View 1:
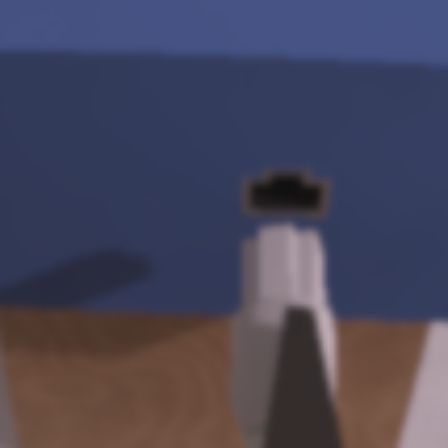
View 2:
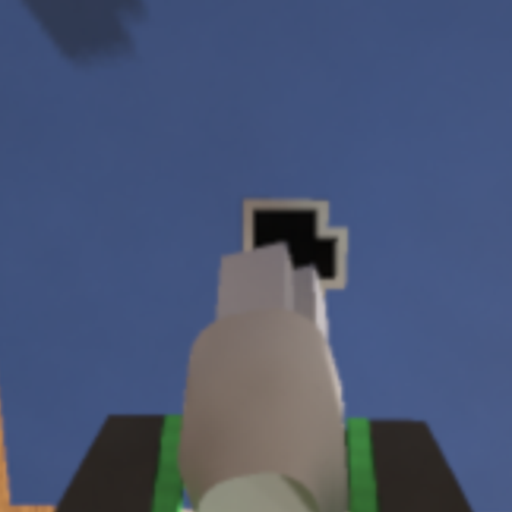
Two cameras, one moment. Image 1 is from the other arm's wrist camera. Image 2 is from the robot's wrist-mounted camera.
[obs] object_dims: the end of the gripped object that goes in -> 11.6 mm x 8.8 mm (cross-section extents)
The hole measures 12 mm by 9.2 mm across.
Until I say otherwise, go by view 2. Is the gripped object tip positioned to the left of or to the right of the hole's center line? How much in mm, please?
Left, 1.8 mm
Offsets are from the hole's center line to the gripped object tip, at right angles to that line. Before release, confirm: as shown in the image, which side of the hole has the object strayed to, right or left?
Left
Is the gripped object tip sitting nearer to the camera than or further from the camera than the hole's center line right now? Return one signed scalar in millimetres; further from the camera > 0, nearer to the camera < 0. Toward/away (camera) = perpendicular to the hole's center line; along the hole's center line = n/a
-0.4
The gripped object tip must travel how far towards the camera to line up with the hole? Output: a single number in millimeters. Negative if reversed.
-0.4
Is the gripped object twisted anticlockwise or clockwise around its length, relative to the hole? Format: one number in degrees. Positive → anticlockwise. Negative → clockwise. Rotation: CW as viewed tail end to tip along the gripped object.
+16
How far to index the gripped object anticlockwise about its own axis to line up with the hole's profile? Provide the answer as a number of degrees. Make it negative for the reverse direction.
-16
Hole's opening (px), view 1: (285,197)
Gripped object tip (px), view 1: (283,247)
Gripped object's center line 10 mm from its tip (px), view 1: (283,296)
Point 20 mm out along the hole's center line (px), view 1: (286,293)
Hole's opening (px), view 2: (284,257)
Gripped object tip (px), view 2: (267,296)
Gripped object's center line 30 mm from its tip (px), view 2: (264,478)
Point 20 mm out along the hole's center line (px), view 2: (285,356)
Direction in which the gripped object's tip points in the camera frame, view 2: [0.04, -0.48, 0.88]
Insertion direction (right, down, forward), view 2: [0.04, -0.48, 0.88]
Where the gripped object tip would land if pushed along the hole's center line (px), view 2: (268,254)
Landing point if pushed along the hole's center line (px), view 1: (283,204)
